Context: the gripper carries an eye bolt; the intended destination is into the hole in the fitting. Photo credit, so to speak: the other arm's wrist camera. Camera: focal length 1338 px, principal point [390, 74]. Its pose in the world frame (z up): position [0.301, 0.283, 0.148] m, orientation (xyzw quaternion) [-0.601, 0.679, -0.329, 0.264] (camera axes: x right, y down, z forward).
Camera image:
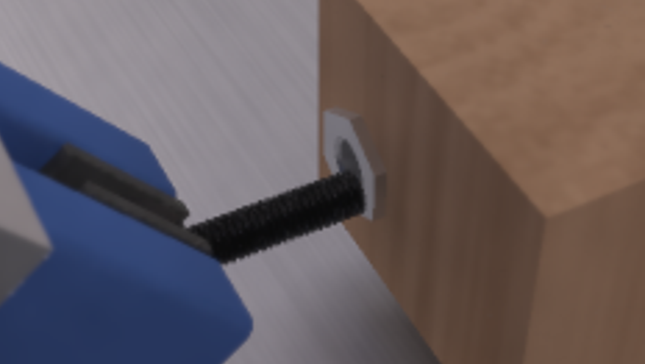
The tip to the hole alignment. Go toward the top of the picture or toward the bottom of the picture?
up
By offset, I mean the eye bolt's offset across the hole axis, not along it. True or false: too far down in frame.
True
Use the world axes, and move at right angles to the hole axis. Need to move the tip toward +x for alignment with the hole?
yes
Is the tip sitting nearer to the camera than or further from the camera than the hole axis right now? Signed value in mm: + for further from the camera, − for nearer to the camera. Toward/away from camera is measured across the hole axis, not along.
-6.6
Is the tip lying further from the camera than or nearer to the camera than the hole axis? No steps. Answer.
nearer
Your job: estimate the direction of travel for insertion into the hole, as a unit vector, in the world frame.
[0.36, -0.93, 0.00]
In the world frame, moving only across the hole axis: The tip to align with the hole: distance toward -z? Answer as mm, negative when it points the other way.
2.7
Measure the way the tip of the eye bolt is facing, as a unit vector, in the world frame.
[0.39, -0.92, -0.03]
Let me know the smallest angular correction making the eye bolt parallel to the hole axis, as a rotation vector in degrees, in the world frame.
[-2, -1, -2]
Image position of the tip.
[355, 191]
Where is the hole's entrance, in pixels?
[348, 165]
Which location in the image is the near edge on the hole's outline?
[356, 162]
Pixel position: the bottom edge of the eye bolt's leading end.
[363, 214]
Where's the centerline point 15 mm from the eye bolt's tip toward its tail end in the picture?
[244, 232]
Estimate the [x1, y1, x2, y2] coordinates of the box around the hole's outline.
[336, 140, 360, 189]
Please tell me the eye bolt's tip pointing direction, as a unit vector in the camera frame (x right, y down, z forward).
[0.86, -0.28, 0.43]
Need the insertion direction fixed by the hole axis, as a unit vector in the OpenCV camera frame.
[0.87, -0.29, 0.39]
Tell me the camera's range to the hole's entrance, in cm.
17.2 cm
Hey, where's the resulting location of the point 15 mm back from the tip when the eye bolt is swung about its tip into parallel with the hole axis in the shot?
[243, 232]
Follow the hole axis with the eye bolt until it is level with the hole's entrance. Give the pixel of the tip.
[374, 184]
